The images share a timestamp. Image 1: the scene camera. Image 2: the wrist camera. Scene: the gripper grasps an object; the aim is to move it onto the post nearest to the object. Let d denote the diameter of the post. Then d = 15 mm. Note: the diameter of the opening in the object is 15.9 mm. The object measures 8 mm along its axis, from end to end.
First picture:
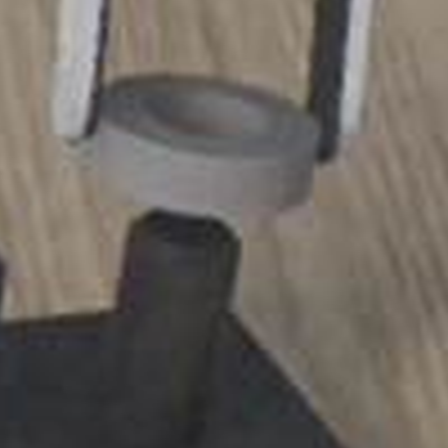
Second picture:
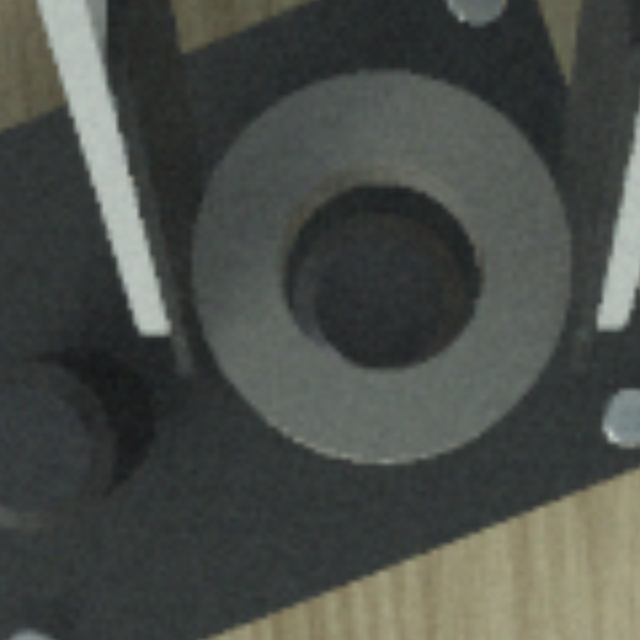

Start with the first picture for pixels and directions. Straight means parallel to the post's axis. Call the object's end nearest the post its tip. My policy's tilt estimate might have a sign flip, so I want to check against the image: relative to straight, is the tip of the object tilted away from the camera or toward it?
The tip is tilted toward the camera.
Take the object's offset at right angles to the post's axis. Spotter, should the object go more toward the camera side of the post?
Yes
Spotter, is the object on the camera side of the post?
No
